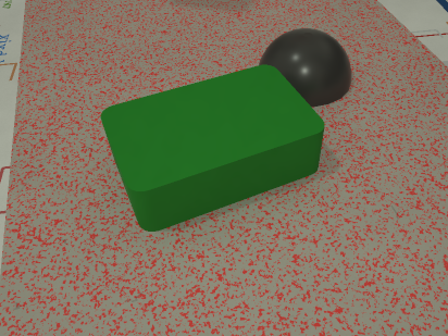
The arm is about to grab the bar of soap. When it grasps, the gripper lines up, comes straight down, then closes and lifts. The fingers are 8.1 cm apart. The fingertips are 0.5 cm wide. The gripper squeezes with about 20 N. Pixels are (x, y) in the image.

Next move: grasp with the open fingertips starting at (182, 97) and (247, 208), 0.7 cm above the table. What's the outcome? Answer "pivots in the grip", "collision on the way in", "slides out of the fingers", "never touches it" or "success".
success
